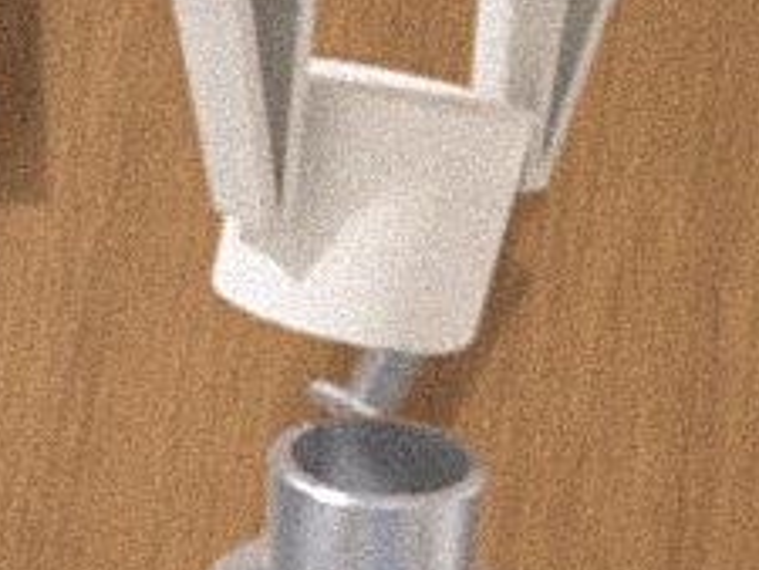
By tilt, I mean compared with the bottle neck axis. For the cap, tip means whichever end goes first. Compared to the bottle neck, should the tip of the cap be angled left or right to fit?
Right.
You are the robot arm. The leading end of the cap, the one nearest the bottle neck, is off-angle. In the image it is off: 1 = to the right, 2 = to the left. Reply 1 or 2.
2
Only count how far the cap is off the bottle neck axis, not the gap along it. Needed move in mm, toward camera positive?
6 mm
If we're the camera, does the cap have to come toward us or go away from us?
toward us
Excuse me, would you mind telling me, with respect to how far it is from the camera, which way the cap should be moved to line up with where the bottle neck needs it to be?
Nearer the camera
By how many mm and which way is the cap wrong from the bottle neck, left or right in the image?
5 mm left
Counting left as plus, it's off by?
5 mm
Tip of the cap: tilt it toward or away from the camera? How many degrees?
Away, 6.3°
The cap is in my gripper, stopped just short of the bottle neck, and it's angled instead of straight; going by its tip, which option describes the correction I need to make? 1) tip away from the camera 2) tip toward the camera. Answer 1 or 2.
1
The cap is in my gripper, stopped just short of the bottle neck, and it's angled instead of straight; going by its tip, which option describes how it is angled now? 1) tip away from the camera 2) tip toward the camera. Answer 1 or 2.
2
